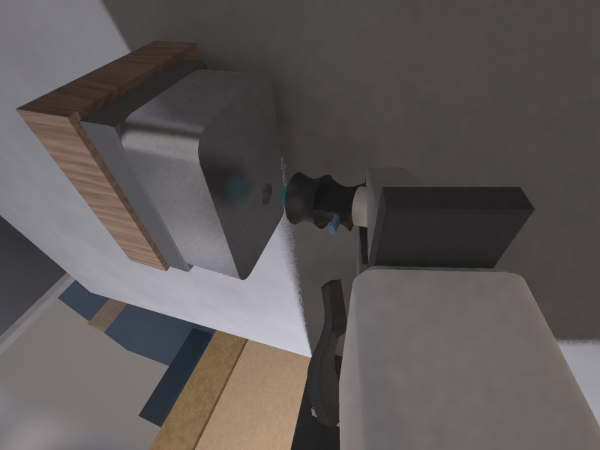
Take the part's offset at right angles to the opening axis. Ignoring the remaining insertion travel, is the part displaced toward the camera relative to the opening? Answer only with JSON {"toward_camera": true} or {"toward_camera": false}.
{"toward_camera": true}
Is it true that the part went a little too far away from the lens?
No
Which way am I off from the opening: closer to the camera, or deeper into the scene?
Closer to the camera.
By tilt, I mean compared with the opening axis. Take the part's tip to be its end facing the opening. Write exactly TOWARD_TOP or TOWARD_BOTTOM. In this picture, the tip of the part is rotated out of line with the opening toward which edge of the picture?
TOWARD_BOTTOM
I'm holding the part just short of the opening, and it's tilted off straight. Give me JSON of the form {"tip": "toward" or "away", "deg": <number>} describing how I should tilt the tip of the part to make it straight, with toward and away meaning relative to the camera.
{"tip": "toward", "deg": 11}
